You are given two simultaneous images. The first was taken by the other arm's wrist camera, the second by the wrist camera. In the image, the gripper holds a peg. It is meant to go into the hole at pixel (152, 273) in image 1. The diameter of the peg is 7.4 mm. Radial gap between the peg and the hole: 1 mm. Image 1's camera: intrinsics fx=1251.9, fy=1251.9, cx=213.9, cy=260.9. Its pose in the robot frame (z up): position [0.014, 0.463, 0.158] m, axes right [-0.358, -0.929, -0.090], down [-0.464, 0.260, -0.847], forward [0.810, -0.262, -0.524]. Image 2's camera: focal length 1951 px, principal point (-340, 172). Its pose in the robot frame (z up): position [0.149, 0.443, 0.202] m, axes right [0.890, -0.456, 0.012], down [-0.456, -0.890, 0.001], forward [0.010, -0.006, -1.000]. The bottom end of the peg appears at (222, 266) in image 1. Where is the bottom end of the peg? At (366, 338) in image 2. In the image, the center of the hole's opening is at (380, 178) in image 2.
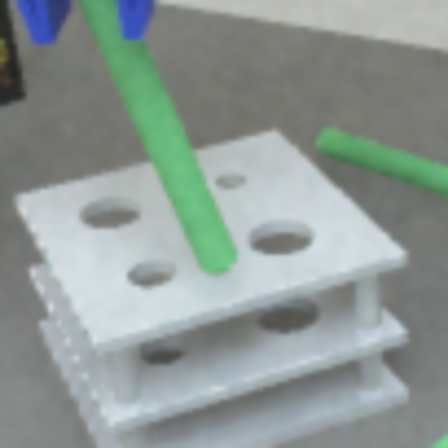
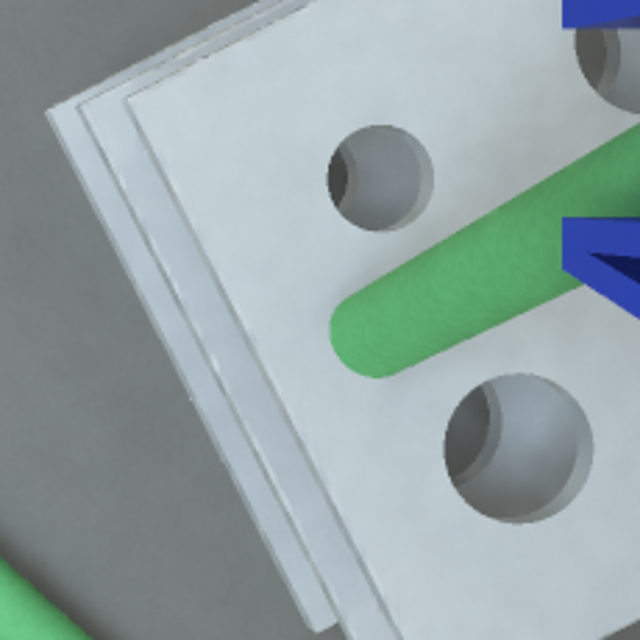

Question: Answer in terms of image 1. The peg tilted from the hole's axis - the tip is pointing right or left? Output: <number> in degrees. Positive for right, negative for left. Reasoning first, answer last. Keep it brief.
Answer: Tip at (222, 266)
50 mm back along its center line: (109, 17)
If it were straight, that would be at (195, 4)
The difference has a component of 86.5 px left
At about 6.15 px/mm, that's 86.5 / 6.15 = 14.1 mm
Its rear end leans asin(14.1 / 50) = 16° that way, so its tip points right
Answer: +16
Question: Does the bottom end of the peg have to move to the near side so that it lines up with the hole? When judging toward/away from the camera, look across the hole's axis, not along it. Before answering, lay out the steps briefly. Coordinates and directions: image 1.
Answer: Image 1: tip at (222, 266), hole at (152, 273)
Image 2: tip at (366, 338), hole at (380, 178)
Let g be the gap along the axis, d the offset away from image 1's camera, and s the offset to the right in image 1
s ≈ 12.9 mm
In image 1 it looks -0.5 mm out along the axis: 0.85 g + 0.53 d - 0.02 s = -0.5
In image 2 it looks -1.0 mm out along the axis: 0.36 g + 0.92 d + 0.18 s = -1.0
Solving: g = 2.6 mm, d = -4.6 mm
Answer: No
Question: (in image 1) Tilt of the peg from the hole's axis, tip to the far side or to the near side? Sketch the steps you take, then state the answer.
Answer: If it were straight, the peg would be seen about 58° from end-on
It's seen about 64° from end-on
Its rear end leans 64 - 58 = 6° to the far side, so its tip points to the near side
Answer: Near side
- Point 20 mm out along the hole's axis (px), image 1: (139, 178)
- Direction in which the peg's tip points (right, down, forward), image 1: [0.37, 0.82, 0.43]
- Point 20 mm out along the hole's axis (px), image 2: (481, 179)
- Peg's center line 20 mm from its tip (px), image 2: (472, 281)
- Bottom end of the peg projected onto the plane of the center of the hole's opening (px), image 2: (355, 335)
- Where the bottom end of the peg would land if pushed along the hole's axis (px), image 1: (223, 278)
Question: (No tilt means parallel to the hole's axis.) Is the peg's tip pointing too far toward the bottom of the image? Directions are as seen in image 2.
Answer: Yes
